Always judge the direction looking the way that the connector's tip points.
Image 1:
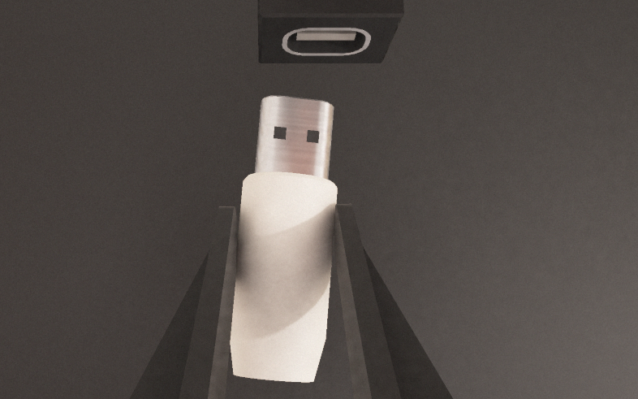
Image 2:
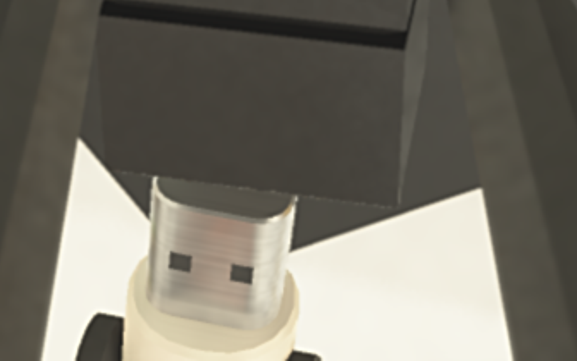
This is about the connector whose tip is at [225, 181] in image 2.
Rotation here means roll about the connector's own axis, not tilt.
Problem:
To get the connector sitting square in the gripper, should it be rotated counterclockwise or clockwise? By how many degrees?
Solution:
Counterclockwise, 5°
